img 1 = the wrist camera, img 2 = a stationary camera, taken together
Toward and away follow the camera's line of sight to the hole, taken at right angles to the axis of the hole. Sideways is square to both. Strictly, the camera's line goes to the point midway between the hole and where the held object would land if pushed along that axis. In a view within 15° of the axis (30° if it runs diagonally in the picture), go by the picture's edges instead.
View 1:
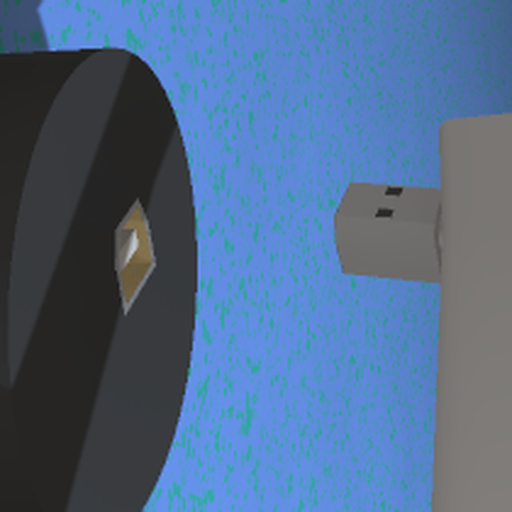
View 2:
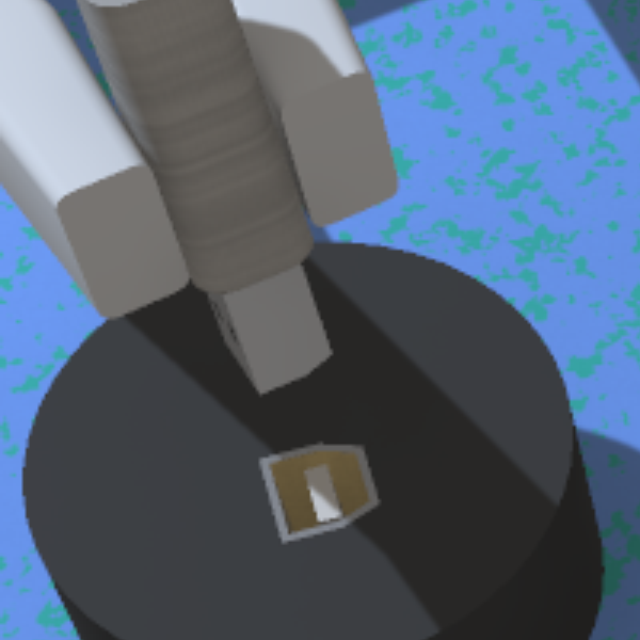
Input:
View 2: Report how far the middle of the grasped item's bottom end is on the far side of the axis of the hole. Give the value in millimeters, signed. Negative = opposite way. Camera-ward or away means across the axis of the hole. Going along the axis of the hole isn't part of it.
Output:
-4.0
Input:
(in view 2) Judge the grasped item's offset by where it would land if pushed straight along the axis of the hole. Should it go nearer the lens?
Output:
No
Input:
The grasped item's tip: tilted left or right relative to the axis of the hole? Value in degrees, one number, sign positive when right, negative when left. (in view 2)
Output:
1
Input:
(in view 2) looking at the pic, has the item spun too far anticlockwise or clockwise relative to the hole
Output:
anticlockwise
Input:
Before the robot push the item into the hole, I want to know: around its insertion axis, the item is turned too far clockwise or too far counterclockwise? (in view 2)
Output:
Too far counterclockwise
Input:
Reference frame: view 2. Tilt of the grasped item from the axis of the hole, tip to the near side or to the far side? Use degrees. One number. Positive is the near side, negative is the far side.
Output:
10
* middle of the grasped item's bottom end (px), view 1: (347, 223)
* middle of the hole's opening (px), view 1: (133, 251)
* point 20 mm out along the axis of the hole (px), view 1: (303, 249)
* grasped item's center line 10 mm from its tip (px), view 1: (431, 231)
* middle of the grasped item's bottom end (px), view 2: (282, 354)
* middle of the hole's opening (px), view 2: (321, 487)
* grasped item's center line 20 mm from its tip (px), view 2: (217, 175)
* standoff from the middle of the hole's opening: 24.3 mm
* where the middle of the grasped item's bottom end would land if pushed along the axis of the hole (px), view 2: (338, 518)
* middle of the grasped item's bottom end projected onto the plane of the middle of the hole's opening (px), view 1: (144, 227)
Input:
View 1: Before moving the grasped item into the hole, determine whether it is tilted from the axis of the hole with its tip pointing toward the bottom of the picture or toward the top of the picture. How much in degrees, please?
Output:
6° up
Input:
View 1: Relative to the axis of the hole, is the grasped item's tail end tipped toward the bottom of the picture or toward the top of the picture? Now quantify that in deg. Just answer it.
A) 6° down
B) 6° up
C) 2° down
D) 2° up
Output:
A
